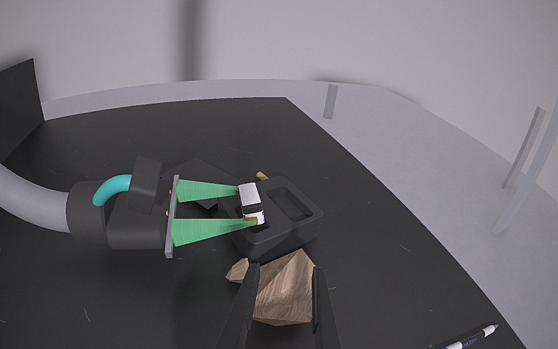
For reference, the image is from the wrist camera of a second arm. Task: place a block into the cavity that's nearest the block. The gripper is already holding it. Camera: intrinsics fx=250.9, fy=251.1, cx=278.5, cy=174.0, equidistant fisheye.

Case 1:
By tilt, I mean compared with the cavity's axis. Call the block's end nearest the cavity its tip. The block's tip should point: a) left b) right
a

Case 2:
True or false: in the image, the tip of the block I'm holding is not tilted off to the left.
True

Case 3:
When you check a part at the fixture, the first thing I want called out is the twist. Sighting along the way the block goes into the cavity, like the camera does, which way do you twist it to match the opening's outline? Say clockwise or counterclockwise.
counterclockwise
